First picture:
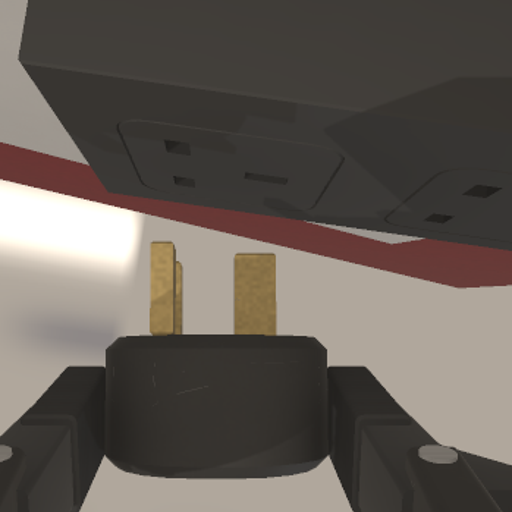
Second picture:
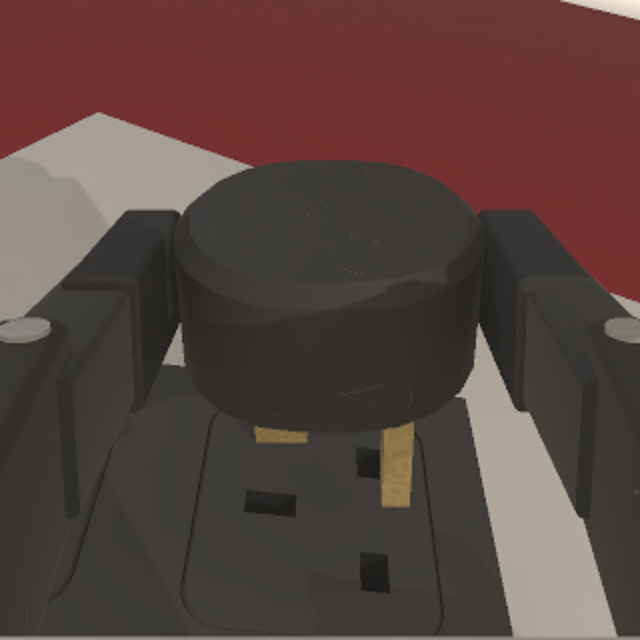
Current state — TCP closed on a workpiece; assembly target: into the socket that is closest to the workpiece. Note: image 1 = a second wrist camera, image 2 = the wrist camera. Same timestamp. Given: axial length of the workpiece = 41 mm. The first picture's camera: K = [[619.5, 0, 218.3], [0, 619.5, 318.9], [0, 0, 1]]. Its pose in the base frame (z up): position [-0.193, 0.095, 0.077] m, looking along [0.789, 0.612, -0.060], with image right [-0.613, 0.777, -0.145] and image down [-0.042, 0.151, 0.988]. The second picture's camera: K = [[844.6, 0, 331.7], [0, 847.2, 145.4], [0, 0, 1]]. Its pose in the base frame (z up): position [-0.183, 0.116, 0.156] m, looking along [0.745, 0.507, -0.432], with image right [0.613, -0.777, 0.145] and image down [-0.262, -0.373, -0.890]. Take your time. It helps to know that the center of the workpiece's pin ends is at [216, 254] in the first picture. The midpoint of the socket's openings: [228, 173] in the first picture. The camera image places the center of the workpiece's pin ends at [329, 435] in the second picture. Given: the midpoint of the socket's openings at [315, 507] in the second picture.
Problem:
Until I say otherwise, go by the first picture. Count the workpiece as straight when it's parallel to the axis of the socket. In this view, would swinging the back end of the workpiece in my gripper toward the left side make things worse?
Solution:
No

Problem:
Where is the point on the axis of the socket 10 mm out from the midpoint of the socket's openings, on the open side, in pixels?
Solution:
[221, 222]

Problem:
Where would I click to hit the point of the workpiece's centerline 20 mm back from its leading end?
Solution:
[216, 355]

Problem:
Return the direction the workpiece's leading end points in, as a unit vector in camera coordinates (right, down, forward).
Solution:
[0.00, -1.00, 0.07]

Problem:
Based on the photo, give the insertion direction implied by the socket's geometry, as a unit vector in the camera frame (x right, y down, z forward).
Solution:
[0.14, -0.99, 0.06]

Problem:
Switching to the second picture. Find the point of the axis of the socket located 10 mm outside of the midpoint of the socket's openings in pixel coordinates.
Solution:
[323, 464]

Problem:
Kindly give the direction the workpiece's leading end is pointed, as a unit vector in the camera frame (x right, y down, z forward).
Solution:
[0.00, 0.90, 0.44]

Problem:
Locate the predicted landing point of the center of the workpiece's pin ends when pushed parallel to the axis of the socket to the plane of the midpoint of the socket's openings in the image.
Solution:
[315, 508]

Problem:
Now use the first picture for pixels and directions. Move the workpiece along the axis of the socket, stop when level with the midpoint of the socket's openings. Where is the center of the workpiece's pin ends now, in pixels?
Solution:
[228, 173]

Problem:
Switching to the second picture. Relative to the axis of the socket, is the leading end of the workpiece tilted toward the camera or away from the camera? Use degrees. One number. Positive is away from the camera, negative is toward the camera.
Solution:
1.6

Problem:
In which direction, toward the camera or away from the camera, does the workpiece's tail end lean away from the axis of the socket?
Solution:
Toward

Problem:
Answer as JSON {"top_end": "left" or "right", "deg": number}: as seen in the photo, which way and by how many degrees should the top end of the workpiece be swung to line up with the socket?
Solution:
{"top_end": "right", "deg": 8.2}

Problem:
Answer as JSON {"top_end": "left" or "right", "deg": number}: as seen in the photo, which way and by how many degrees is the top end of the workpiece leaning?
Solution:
{"top_end": "left", "deg": 8.2}
